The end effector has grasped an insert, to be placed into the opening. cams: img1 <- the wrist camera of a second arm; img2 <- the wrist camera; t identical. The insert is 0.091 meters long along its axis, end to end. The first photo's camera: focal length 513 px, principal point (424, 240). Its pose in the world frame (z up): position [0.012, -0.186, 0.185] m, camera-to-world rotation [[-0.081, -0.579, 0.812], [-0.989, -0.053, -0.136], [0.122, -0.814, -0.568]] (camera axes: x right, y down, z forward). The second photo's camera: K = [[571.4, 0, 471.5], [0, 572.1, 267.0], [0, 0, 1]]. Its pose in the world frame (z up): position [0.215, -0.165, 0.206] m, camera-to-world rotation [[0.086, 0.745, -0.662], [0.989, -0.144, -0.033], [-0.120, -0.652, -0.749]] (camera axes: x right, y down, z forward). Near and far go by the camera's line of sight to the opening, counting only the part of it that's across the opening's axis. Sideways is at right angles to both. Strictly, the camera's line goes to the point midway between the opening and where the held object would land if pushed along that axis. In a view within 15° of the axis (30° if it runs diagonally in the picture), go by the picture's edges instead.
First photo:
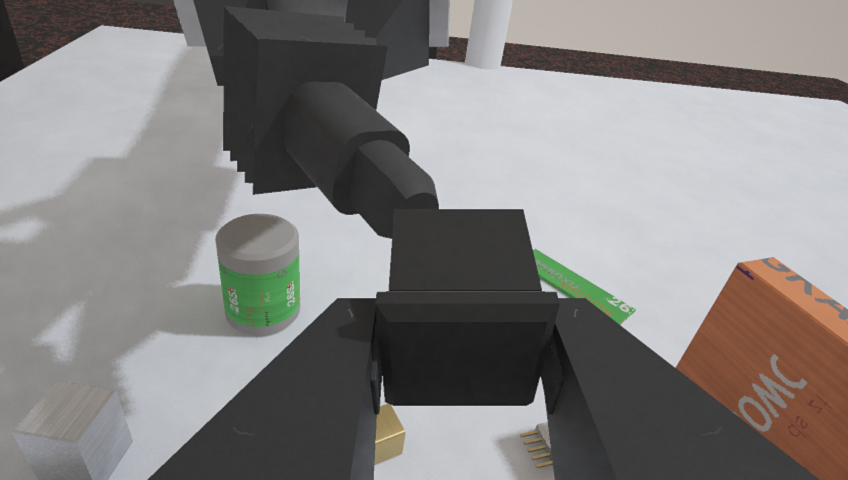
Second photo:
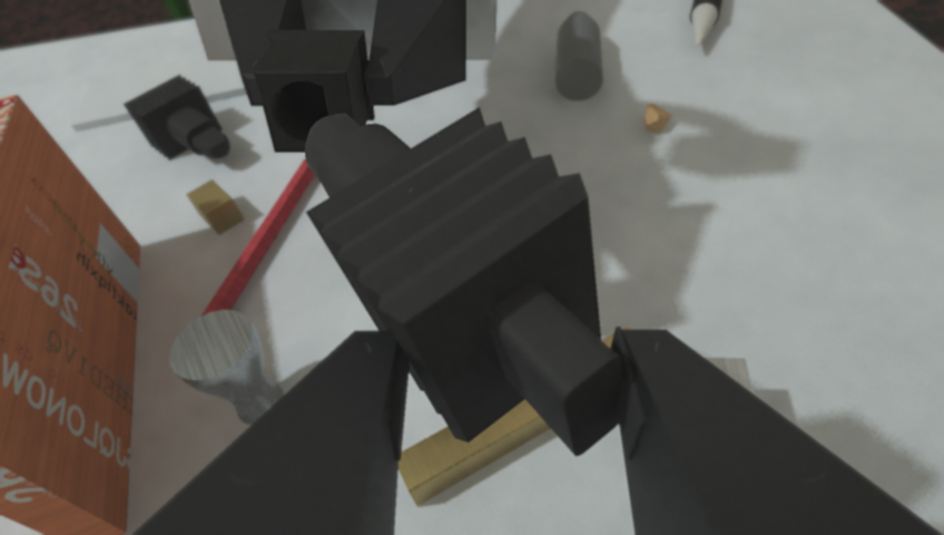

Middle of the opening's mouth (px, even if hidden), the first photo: (455, 254)
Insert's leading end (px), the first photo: (415, 217)
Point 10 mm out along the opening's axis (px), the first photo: (453, 220)
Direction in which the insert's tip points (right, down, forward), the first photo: [0.55, 0.57, -0.61]
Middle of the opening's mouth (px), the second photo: (308, 114)
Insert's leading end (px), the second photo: (331, 139)
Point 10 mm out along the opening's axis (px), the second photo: (299, 134)
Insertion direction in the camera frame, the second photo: [-0.01, -0.67, 0.74]
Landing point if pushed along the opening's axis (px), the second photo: (339, 116)
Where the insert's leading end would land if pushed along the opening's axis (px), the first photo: (414, 256)
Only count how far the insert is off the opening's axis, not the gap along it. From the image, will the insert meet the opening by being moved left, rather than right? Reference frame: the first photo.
No
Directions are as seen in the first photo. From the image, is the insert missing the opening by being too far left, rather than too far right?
Yes
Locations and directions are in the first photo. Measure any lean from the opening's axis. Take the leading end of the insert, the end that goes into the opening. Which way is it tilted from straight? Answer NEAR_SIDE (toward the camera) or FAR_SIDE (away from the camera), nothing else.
FAR_SIDE
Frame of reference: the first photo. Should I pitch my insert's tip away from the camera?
No.
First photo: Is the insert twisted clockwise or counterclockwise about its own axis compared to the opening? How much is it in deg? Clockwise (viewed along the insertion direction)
15° counterclockwise
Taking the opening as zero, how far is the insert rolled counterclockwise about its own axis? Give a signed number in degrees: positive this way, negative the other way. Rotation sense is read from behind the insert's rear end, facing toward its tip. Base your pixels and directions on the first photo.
15
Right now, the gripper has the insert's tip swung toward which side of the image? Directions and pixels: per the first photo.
Right
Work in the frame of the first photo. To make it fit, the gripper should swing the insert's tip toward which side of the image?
Left
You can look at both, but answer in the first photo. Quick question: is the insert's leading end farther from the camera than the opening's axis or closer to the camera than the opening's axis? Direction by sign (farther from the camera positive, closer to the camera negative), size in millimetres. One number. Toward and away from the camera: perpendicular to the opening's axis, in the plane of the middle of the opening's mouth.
0.3
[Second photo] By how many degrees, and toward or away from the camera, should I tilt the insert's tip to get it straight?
18 degrees, toward the camera.
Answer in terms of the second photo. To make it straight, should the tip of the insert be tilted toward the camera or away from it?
The tip should be tilted 18° toward the camera.
